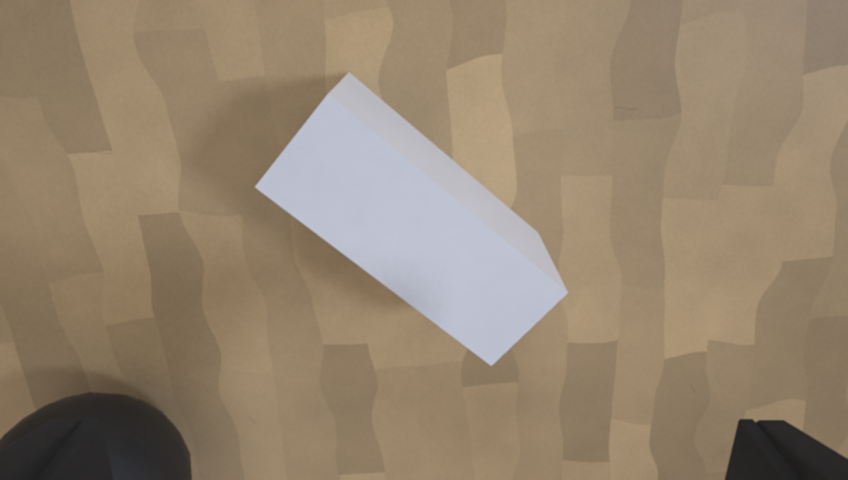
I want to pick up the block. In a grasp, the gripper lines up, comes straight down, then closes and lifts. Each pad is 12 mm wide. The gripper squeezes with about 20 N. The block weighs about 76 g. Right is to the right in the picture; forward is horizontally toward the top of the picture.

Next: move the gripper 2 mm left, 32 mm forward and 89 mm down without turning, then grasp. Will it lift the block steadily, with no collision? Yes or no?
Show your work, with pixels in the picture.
Open fingertips: (240, 118) and (586, 119)
Their height above the table: 15 mm
Way in: clear.
The fingers overlap it by 26 mm from their tips.
They meet a corner or a slope.
That's too steep for friction to hold.
Answer: No

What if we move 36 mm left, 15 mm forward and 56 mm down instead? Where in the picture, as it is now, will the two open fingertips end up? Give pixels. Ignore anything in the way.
(52, 224) and (460, 225)

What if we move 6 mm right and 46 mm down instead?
(238, 304) and (658, 306)

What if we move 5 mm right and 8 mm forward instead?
(134, 402) and (776, 404)
